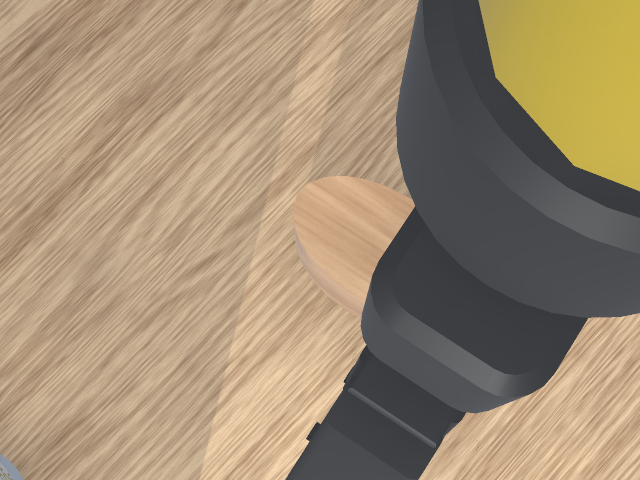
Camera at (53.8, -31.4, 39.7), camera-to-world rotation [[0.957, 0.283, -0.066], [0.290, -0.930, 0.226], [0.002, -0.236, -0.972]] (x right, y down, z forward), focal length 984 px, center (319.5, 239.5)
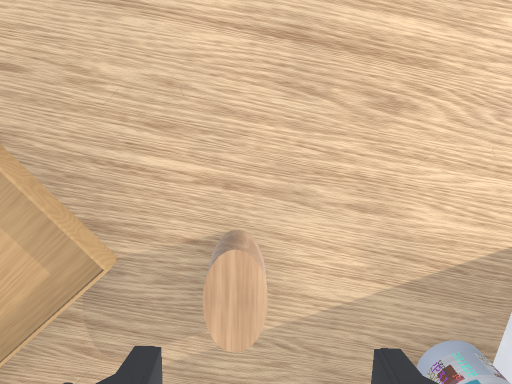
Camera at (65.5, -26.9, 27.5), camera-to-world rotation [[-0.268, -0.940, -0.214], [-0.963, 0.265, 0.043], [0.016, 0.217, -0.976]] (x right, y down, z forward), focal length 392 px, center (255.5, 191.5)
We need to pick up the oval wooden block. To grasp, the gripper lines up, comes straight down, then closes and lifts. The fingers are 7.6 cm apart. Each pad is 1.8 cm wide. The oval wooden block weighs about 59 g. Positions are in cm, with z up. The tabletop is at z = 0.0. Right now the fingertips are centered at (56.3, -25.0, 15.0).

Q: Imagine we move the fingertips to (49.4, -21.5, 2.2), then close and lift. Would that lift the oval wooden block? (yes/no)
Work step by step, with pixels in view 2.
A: Open fingertips: (185, 345) and (290, 346)
Their height above the table: 2.2 cm
Way in: clear.
The fingers overlap it by 1.8 cm from their tips.
They meet a corner or a slope.
That's too steep for friction to hold.
Answer: no
